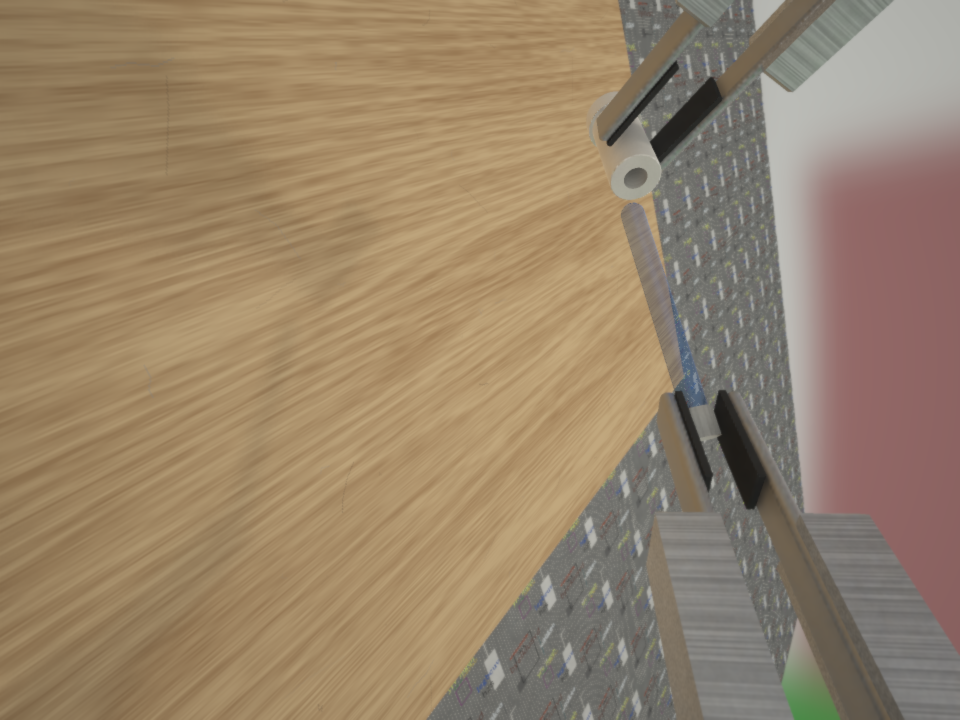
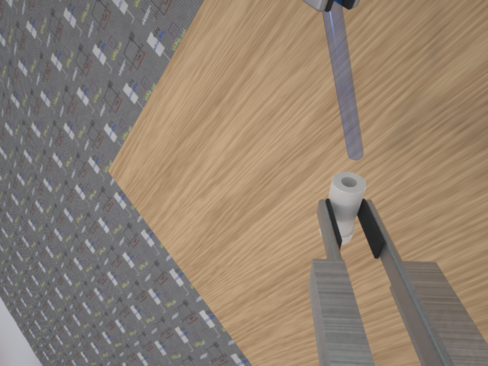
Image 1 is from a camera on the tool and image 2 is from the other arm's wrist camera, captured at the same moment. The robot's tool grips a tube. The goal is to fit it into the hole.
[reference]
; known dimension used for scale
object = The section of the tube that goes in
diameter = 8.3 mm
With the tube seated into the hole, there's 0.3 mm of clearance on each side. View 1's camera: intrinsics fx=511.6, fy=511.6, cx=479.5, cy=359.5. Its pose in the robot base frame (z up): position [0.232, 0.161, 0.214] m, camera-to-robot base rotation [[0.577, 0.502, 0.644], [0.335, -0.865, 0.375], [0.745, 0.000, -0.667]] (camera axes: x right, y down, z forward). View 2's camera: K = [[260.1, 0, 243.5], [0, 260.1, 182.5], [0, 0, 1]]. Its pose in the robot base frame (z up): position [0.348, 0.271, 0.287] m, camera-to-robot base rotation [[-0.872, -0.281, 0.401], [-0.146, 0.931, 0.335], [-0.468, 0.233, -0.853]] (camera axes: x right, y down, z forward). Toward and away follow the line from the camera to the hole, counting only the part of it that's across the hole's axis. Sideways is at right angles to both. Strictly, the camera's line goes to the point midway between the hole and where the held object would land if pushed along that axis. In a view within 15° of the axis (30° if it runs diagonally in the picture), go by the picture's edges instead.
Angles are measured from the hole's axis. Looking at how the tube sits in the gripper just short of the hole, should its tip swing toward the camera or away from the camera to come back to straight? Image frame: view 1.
Its tip should swing 21° away from the camera.
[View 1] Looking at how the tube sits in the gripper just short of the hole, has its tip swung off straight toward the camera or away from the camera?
Its tip has swung 21° toward the camera.
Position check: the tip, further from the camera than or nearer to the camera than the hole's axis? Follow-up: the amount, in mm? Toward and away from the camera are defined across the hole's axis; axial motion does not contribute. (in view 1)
0.2 mm further
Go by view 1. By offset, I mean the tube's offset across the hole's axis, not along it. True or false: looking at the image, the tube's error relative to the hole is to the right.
False
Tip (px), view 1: (629, 205)
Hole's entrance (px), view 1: (635, 178)
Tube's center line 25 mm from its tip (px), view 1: (648, 264)
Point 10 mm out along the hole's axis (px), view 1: (641, 193)
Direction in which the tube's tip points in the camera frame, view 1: [-0.17, -0.93, 0.33]
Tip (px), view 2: (356, 159)
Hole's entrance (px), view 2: (349, 181)
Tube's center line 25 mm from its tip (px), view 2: (349, 117)
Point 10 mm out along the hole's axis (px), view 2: (352, 168)
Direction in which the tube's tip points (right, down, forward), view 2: [0.34, 0.83, 0.45]
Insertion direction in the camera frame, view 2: [0.08, 0.73, 0.68]
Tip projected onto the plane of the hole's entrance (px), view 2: (351, 176)
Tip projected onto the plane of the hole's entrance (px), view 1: (622, 185)
